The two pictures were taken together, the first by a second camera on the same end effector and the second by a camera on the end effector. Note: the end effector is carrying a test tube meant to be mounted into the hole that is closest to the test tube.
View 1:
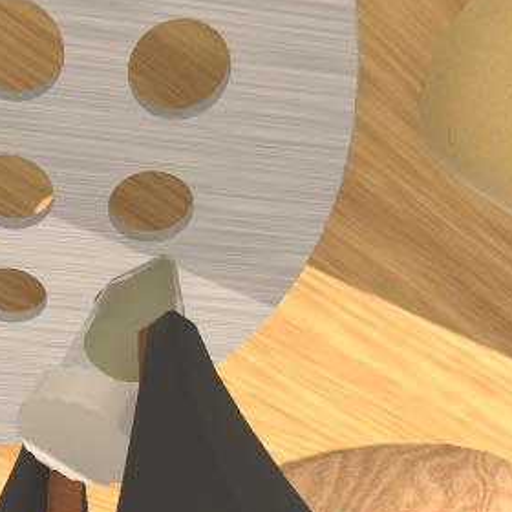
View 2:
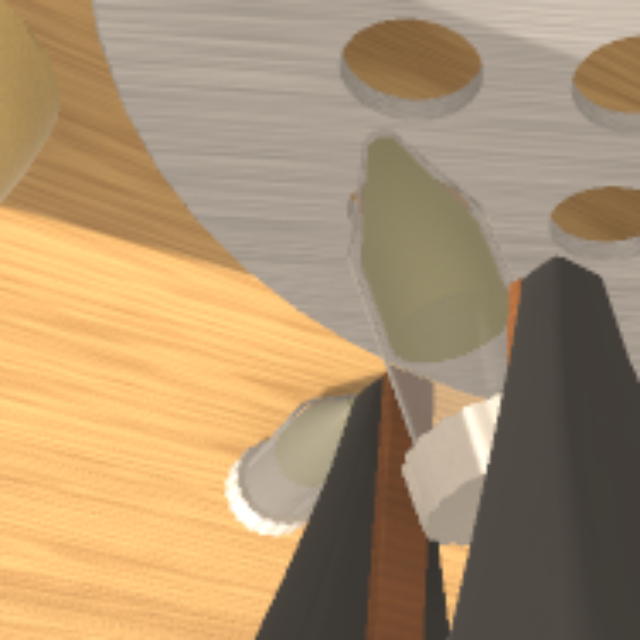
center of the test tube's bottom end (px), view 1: (166, 262)
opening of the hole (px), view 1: (150, 208)
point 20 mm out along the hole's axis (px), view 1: (154, 285)
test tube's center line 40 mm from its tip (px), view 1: (81, 430)
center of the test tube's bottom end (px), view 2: (379, 140)
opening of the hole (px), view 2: (411, 72)
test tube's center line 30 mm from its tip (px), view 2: (474, 382)
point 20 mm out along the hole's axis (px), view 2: (402, 218)
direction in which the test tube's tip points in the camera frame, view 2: [-0.35, -0.84, 0.41]
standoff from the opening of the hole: 11.7 mm
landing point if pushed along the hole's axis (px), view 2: (385, 56)
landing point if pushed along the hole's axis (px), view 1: (163, 219)
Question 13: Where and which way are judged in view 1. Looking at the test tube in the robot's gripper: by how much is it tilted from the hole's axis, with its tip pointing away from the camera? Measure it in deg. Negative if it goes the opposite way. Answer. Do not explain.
5.9
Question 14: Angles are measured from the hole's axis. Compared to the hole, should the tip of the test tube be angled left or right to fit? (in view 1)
Left.
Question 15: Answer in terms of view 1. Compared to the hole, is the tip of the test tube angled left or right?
Right.
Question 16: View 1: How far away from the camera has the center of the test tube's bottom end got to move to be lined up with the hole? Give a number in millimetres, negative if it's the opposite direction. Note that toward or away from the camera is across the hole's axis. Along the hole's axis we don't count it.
-2.7
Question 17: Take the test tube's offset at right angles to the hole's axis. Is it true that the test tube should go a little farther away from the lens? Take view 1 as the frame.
No
